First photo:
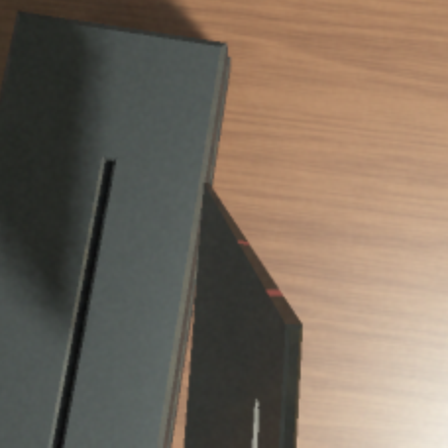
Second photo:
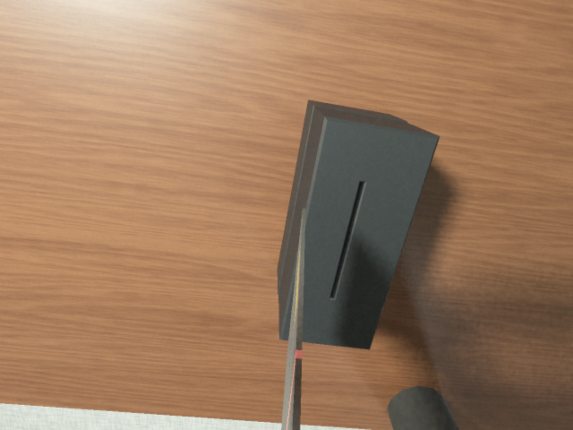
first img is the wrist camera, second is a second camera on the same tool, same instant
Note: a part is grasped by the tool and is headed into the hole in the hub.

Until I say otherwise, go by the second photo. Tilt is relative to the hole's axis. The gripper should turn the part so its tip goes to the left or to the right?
So the tip goes to the left.
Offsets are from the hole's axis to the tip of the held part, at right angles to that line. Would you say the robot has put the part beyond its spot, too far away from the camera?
No
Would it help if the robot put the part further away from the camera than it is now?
Yes
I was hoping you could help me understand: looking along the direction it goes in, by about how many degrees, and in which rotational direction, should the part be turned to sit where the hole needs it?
4.8° clockwise
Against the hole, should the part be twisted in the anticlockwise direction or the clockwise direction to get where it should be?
clockwise
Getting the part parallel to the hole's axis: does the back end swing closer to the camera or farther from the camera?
Farther
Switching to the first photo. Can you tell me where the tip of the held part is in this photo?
(192, 365)
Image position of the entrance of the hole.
(82, 304)
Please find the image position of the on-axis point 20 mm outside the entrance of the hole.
(59, 330)
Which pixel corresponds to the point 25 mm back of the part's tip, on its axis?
(199, 429)
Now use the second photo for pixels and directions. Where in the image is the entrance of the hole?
(346, 244)
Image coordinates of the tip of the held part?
(295, 285)
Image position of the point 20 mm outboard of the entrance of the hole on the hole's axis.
(356, 270)
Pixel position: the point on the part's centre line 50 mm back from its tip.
(286, 426)
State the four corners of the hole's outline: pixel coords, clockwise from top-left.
(360, 184), (364, 184), (334, 297), (331, 297)
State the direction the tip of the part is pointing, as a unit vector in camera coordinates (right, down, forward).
[0.06, -0.36, 0.93]
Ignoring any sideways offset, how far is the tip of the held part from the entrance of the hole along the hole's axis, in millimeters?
32.7 mm
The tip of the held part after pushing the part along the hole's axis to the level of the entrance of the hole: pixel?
(291, 240)
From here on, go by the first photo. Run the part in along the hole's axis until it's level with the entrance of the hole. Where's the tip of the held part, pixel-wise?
(201, 314)
